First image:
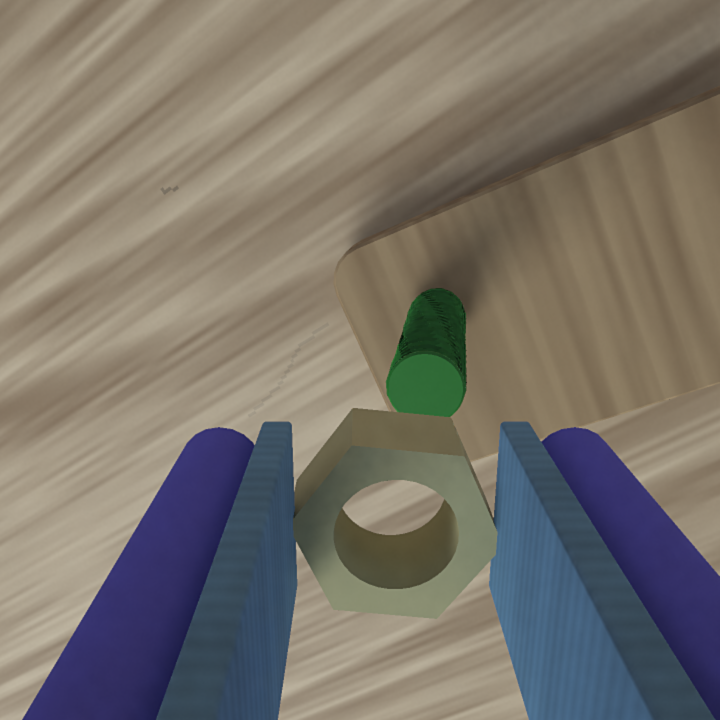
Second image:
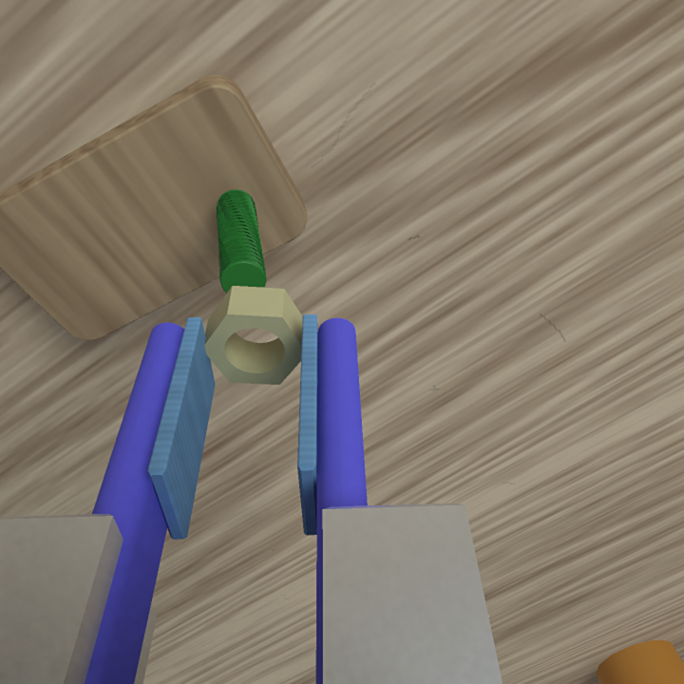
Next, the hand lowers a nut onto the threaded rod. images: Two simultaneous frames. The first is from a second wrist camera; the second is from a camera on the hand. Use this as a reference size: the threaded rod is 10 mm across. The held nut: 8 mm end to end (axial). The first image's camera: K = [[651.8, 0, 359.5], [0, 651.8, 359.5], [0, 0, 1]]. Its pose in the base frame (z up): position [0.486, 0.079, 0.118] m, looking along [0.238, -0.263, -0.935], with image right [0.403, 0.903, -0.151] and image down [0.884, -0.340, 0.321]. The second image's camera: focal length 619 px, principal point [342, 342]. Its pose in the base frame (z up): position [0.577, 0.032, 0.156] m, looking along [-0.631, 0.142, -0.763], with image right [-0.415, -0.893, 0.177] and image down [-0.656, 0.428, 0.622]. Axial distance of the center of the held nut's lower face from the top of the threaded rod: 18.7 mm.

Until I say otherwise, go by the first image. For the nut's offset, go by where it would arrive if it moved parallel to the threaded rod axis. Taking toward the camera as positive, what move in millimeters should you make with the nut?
3.4 mm

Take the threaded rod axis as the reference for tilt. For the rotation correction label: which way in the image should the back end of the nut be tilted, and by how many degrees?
Left, 8.4°

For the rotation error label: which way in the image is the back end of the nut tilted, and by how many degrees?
Right, 8.4°

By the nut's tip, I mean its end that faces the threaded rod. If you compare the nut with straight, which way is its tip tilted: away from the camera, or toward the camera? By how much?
Away from the camera, 2.5 degrees

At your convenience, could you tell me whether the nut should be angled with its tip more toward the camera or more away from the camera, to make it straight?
Toward

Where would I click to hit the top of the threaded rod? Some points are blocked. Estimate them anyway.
[425, 389]

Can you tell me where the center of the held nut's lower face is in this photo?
[391, 487]

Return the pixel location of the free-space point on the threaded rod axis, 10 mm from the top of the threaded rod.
[420, 422]

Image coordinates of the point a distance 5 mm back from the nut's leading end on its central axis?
[394, 514]

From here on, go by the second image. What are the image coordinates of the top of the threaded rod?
[243, 281]

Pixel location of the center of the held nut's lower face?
[258, 321]

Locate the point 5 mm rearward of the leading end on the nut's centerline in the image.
[256, 338]

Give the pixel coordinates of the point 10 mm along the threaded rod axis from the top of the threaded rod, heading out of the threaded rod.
[246, 308]

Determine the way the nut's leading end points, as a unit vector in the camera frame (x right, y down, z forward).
[-0.03, -0.65, 0.76]

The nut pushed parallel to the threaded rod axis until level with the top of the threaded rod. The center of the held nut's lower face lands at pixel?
[251, 268]

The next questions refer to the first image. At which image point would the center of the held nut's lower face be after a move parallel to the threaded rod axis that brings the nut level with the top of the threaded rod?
[407, 411]
